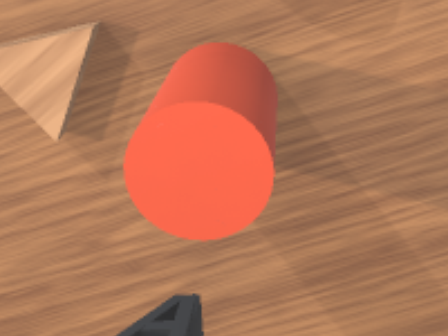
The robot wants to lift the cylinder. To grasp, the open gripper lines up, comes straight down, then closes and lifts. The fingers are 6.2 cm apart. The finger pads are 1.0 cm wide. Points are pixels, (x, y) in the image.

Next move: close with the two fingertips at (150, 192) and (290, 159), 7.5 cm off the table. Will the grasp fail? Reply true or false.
false
